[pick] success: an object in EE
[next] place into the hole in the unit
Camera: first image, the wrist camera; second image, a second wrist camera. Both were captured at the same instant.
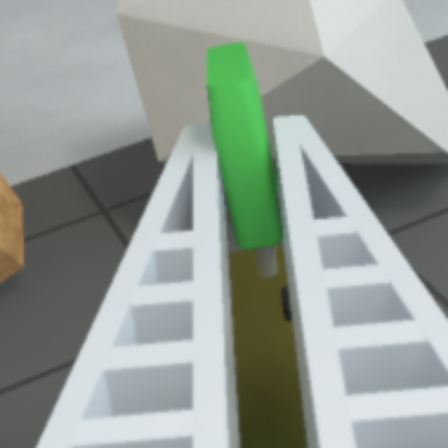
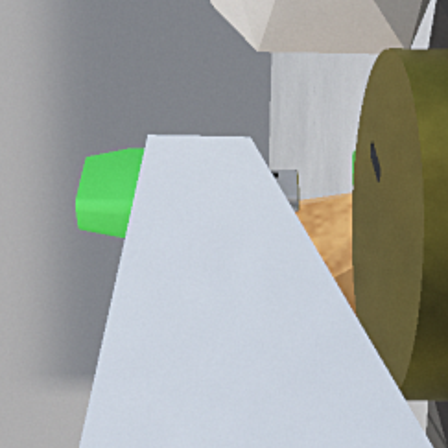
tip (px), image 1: [267, 261]
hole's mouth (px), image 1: [291, 303]
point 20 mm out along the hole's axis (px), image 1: [276, 190]
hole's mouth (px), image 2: [375, 161]
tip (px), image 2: [298, 190]
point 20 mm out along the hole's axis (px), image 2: [231, 160]
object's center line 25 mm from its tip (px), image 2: [118, 192]
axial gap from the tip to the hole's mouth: 10.8 mm
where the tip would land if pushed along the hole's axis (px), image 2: [376, 190]
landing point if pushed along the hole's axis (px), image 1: [275, 320]
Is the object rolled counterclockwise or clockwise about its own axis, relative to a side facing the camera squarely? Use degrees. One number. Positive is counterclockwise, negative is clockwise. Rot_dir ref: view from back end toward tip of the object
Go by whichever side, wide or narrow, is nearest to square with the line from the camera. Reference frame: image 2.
-35
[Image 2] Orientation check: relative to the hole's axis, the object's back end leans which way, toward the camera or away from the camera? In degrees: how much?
away, 4°
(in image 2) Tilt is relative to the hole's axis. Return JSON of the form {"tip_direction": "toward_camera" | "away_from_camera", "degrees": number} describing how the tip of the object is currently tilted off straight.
{"tip_direction": "toward_camera", "degrees": 4}
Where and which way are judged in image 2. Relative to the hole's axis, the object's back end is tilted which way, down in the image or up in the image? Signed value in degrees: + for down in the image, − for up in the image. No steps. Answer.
1
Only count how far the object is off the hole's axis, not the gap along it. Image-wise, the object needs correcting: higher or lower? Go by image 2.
Higher
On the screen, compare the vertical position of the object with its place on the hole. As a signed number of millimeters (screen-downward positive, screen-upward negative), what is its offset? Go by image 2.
+4.0 mm
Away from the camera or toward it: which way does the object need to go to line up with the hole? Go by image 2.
away
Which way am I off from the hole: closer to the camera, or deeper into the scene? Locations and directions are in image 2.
Closer to the camera.
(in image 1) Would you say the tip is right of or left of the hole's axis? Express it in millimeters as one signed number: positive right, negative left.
-2.5
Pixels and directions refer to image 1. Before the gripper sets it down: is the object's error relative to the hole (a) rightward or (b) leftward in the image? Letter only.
b
